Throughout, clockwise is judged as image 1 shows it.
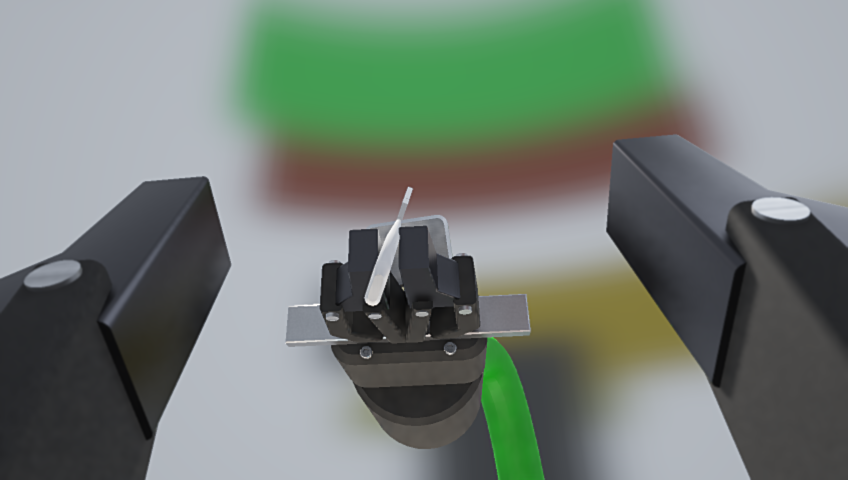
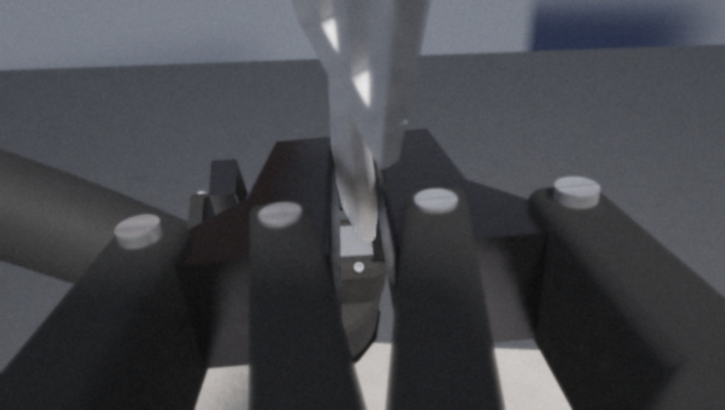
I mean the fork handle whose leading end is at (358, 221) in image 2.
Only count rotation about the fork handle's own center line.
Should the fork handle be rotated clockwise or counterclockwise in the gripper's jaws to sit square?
Counterclockwise
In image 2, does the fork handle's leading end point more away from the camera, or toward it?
Away
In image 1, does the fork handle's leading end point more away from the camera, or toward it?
Toward
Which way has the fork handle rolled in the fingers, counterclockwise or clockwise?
Clockwise
